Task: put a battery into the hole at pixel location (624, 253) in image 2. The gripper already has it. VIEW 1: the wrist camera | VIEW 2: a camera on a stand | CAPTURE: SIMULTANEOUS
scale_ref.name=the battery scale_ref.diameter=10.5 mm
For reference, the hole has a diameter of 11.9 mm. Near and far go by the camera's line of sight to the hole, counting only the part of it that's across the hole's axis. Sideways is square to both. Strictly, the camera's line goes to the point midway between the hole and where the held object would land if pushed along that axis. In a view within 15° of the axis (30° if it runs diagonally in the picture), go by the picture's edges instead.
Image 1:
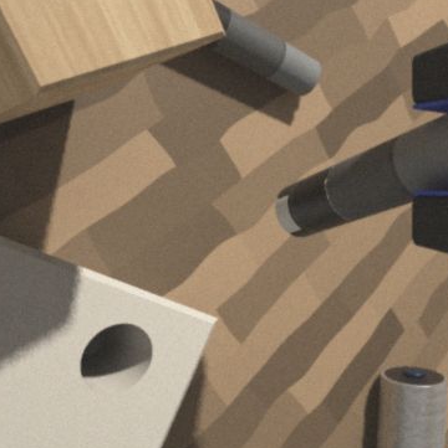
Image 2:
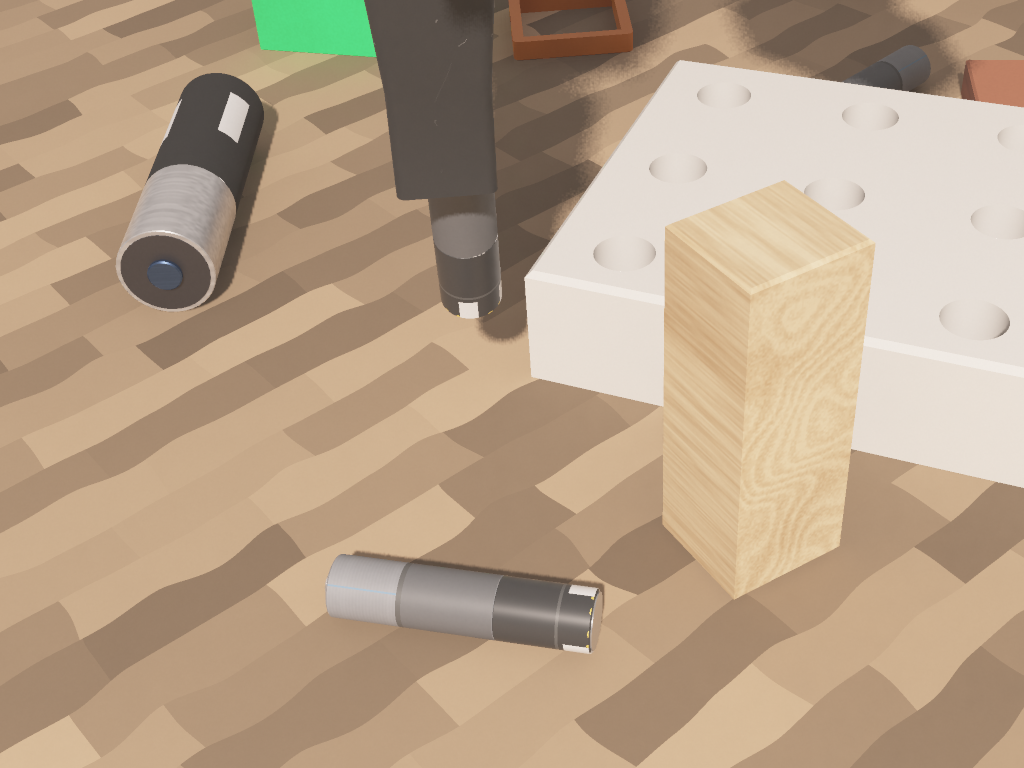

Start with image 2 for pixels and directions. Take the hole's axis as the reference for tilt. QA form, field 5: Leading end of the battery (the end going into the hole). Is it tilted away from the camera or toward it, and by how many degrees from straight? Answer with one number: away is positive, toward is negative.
15°
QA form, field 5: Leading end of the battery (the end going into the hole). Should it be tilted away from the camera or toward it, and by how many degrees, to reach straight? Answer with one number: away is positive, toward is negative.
-15°
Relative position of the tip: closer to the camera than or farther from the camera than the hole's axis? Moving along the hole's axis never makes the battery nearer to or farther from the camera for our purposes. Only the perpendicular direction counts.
Closer
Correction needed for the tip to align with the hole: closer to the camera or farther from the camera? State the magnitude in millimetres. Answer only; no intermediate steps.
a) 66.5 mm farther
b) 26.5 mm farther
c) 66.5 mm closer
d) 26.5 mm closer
b
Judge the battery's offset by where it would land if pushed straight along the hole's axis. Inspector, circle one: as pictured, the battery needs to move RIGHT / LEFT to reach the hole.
Right
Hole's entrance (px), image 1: [118, 358]
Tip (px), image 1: [297, 211]
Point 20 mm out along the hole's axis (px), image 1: [166, 390]
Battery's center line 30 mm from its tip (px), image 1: [408, 168]
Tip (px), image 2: [471, 295]
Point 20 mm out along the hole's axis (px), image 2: [623, 161]
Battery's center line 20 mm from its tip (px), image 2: [463, 216]
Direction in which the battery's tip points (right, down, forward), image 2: [0.04, 0.59, 0.81]
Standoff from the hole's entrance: 11.3 mm
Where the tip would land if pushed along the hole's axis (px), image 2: [476, 347]
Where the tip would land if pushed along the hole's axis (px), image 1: [265, 209]
